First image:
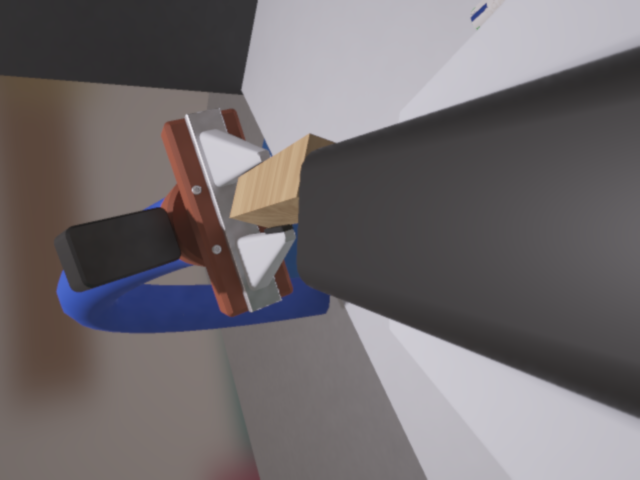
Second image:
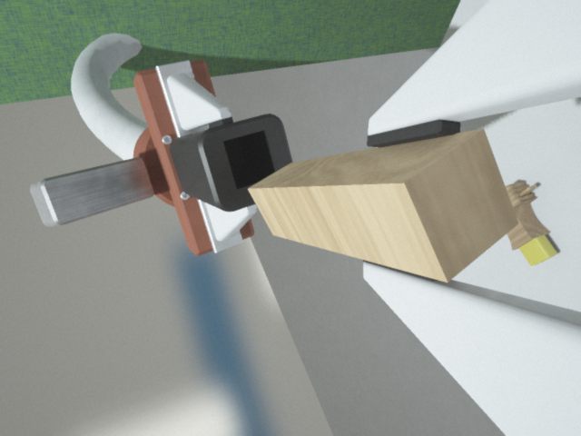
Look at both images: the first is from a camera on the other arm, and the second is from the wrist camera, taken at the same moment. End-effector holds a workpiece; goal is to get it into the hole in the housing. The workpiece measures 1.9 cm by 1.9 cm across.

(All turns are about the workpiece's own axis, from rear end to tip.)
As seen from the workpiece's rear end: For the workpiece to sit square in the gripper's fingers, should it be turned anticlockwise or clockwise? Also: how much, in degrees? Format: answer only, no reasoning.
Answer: 31 deg clockwise
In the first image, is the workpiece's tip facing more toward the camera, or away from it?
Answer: Toward
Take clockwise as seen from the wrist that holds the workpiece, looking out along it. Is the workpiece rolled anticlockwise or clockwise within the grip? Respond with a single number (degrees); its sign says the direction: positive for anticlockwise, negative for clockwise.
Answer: +31
